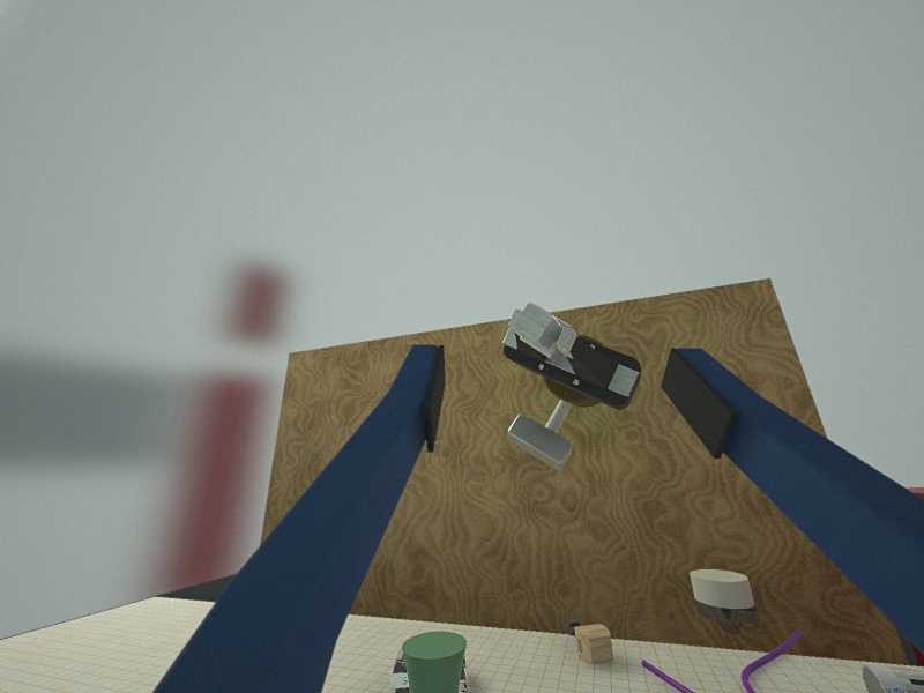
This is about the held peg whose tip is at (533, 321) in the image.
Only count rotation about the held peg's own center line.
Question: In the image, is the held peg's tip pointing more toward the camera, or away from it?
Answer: Toward
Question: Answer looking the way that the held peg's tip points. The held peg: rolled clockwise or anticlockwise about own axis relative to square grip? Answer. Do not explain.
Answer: Anticlockwise
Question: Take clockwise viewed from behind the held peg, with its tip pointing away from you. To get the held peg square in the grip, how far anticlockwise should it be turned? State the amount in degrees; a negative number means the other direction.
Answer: -9
